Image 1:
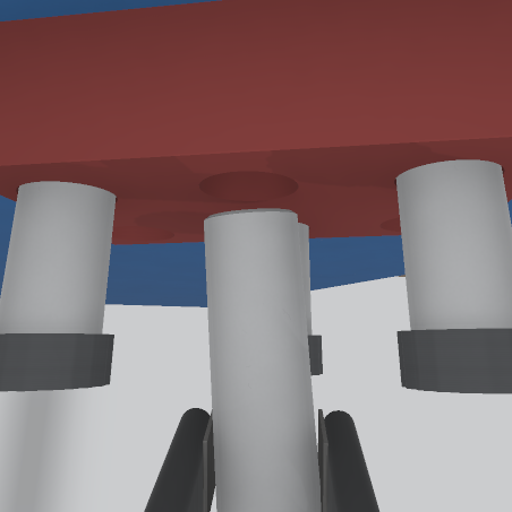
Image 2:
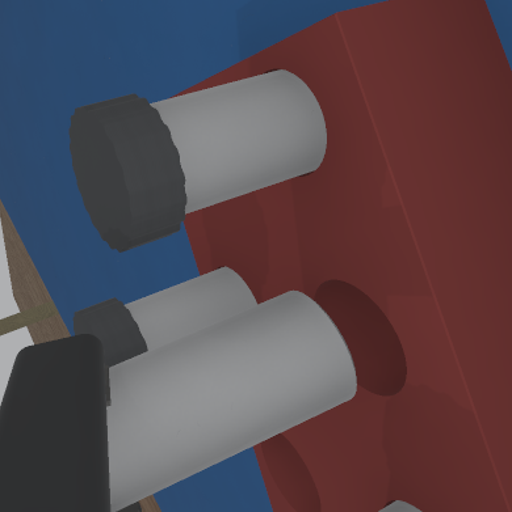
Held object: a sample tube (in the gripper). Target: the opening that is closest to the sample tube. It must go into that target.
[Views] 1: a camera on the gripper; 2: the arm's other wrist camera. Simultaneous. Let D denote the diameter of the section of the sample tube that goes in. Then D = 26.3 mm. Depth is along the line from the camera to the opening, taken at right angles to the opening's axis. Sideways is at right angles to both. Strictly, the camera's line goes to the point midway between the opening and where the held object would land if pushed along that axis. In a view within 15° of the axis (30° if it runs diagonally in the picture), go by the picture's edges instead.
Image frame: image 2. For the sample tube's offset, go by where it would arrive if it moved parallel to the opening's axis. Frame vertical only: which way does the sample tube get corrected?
Toward the bottom

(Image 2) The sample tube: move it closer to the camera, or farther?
Closer

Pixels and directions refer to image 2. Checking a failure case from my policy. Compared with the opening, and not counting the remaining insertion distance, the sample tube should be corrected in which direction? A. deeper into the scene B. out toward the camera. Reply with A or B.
B

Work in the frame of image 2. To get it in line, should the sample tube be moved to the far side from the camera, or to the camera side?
To the camera side, 4.0 mm.

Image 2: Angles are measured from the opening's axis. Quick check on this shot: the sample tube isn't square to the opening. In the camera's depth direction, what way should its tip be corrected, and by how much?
Away from the camera, 8°

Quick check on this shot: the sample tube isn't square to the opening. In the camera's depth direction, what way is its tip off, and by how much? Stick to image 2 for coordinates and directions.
Toward the camera, 8°
